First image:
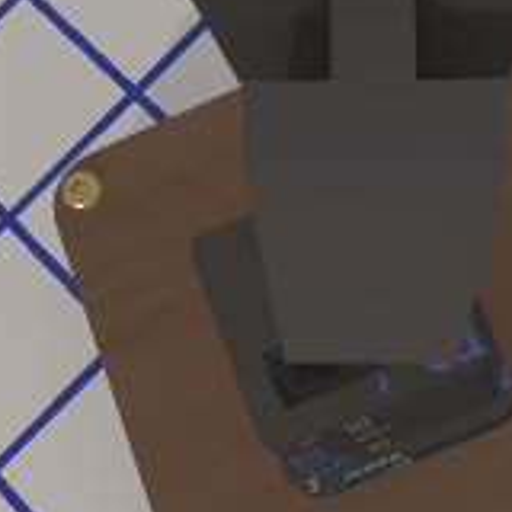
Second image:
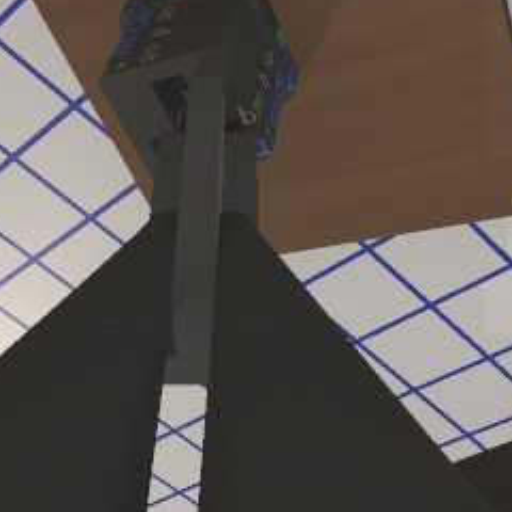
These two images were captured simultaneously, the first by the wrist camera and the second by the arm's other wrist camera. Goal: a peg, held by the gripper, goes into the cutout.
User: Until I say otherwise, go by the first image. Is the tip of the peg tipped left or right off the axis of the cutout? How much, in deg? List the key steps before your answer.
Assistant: Tip at x=371, y=280
50 mm back along its center line: x=372, y=96
If it were straight, that would be at x=279, y=122
The difference has a component of 92.5 px right
At about 11.99 px/mm, that's 92.5 / 11.99 = 7.7 mm
Its tail end leans asin(7.7 / 50) = 9° that way, so its tip points left
Answer: left, 9 degrees

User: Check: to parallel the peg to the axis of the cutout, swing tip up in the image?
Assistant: yes

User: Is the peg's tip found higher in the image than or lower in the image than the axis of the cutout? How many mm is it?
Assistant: higher, 1.6 mm

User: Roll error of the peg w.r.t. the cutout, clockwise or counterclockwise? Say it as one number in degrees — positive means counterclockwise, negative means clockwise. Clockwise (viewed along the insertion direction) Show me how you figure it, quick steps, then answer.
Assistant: Across its tip, its midline runs from x=286, y=280 to x=456, y=280
Matched to the cutout, that would run from x=291, y=309 to x=450, y=251
So it's rolled about 21° clockwise
Answer: -21
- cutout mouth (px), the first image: x=333, y=299
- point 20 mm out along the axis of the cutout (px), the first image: x=299, y=250
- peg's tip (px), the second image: x=207, y=118
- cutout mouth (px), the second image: x=186, y=118
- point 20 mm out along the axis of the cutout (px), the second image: x=165, y=182
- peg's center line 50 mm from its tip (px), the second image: x=198, y=296
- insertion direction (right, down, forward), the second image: [0.15, -0.66, 0.74]
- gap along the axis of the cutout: 1.5 mm
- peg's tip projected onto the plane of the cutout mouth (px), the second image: x=209, y=114
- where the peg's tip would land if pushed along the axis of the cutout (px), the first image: x=373, y=283
